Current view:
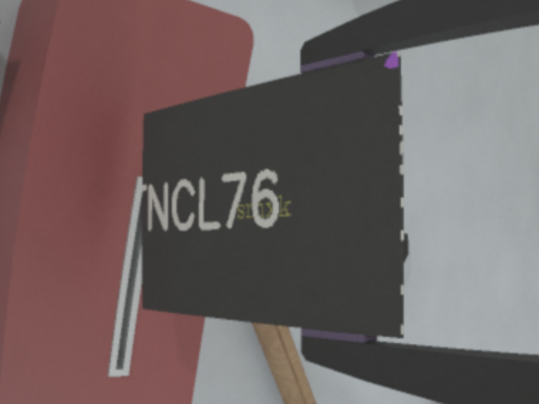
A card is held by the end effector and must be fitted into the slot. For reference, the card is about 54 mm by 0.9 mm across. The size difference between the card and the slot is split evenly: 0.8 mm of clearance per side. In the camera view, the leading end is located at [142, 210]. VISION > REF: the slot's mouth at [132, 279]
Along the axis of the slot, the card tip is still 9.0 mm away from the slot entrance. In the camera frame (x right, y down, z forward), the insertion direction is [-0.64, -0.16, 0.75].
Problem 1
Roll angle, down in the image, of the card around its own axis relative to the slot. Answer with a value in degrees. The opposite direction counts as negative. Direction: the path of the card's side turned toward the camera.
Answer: 4

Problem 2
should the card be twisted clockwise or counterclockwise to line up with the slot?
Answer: clockwise

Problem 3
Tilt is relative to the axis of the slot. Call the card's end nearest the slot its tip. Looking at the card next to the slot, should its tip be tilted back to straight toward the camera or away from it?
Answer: Its tip should be tilted back away from the camera.

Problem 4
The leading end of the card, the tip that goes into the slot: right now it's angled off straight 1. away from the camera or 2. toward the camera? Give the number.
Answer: 2

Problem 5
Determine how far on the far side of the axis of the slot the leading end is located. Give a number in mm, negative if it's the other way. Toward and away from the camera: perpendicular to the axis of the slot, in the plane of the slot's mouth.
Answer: -10

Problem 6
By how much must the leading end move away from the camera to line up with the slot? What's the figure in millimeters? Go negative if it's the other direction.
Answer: 10

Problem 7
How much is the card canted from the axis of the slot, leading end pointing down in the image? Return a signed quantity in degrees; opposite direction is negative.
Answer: 11

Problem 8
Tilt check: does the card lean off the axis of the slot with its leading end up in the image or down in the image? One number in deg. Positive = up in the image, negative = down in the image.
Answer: -11
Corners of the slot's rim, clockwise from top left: [143, 184], [150, 185], [123, 369], [115, 369]
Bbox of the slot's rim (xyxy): [115, 184, 150, 369]
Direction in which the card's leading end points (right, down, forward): [-0.72, 0.01, 0.69]
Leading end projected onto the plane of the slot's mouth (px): [128, 206]
